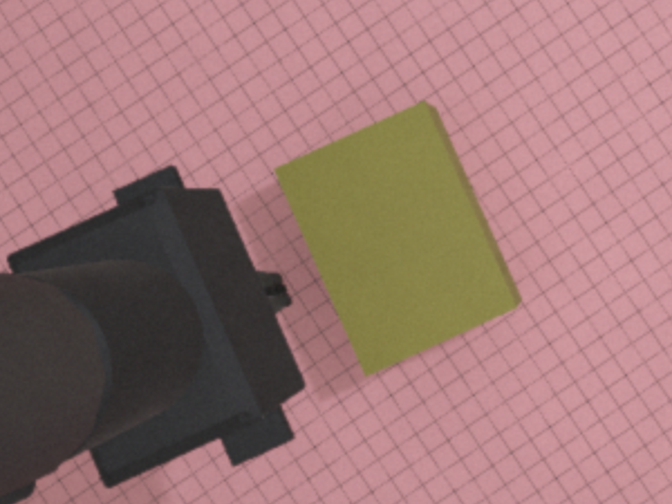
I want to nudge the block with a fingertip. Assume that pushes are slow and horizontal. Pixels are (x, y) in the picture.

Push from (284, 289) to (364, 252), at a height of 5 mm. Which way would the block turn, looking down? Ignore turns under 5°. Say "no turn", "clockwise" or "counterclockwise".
no turn
